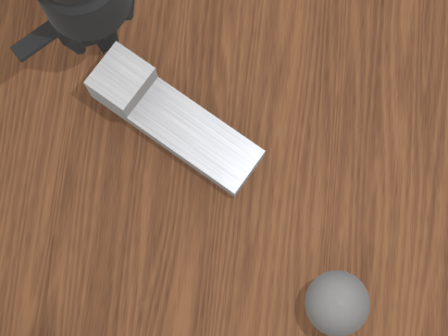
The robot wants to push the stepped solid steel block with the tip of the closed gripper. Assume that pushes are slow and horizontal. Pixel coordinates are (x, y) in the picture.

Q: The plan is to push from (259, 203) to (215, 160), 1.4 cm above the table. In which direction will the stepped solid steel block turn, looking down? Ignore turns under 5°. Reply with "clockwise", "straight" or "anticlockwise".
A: straight
